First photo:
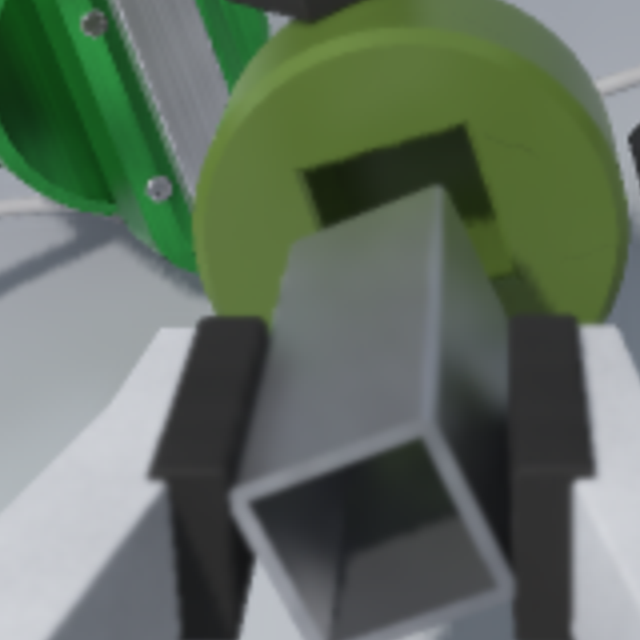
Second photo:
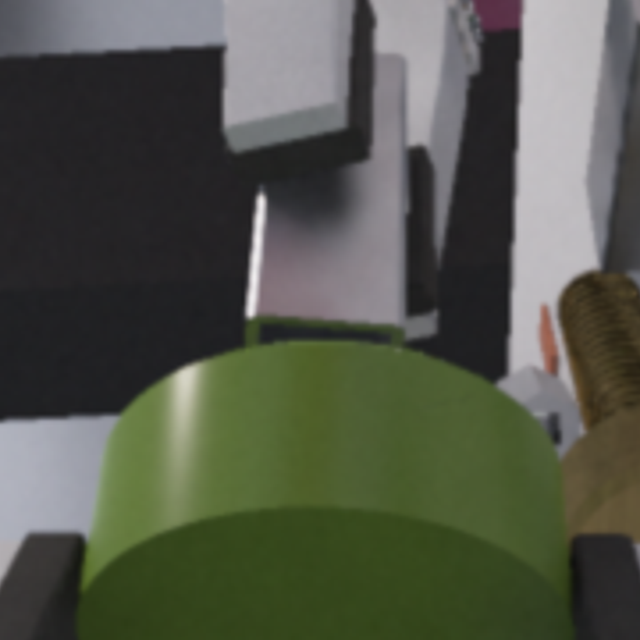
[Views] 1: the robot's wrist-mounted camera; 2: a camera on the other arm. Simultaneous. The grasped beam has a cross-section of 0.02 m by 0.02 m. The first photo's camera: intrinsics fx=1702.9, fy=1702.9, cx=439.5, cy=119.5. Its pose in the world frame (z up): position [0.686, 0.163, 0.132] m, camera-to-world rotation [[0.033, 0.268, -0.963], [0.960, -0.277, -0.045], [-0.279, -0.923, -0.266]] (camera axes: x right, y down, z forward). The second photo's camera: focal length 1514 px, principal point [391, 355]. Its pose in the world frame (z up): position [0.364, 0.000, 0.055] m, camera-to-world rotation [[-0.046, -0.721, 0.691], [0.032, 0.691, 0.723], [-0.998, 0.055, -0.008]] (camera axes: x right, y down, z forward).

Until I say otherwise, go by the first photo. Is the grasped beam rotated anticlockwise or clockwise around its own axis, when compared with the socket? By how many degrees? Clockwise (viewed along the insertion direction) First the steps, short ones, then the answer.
Across its tip, its midline runs from [322, 316] to [477, 255]
Matched to the socket, that would run from [318, 308] to [480, 263]
So it's rolled about 6° anticlockwise
Final answer: 6° anticlockwise
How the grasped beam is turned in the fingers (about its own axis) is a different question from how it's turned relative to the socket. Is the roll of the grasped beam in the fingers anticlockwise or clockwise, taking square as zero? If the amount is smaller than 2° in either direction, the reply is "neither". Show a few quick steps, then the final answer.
Across its tip, its midline runs from [322, 316] to [477, 255]
Square in the fingers, that would run from [314, 286] to [484, 285]
So it's rolled about 23° anticlockwise
Final answer: anticlockwise
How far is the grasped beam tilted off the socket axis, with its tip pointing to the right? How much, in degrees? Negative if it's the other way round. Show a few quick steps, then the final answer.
Tip at [399, 286]
50 mm back along its center line: [375, 528]
If it were straight, that would be at [375, 528]
The difference has a component of 0.0 px to the right
At about 11.16 px/mm, that's 0.0 / 11.16 = 0.0 mm
Its tail end leans asin(0.0 / 50) = 0° that way
Final answer: 0
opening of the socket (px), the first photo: [409, 227]
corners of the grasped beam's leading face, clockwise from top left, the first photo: [285, 245], [442, 182], [511, 326], [357, 385]
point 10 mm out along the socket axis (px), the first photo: [406, 260]
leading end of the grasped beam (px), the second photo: [321, 369]
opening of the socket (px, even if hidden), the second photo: [317, 481]
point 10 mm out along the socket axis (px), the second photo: [321, 416]
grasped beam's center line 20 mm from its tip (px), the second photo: [327, 257]
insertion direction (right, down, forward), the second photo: [-0.01, 0.77, -0.64]
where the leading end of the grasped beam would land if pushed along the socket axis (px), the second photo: [315, 478]
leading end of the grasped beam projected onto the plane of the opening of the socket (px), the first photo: [405, 226]
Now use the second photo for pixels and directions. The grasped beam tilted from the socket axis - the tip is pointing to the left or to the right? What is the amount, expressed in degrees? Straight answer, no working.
0°
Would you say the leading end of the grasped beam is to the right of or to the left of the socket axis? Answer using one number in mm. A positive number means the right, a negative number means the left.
-0.3
